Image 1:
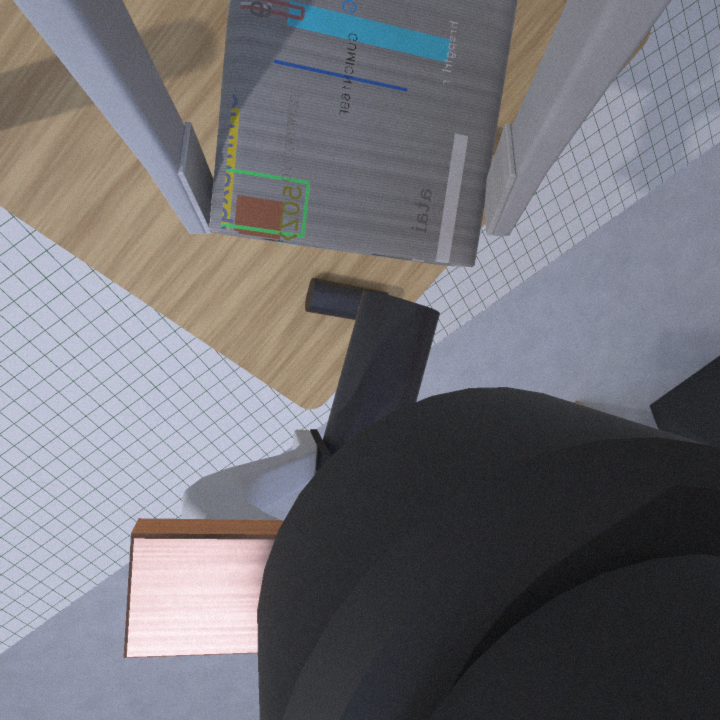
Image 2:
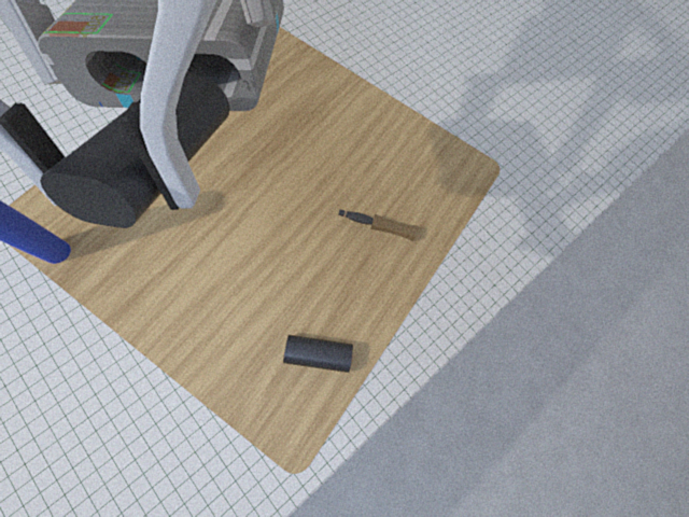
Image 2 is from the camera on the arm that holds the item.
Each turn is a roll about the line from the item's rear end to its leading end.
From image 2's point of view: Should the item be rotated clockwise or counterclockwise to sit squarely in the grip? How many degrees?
0 degrees

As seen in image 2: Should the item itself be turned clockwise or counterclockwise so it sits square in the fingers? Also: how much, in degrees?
0 degrees
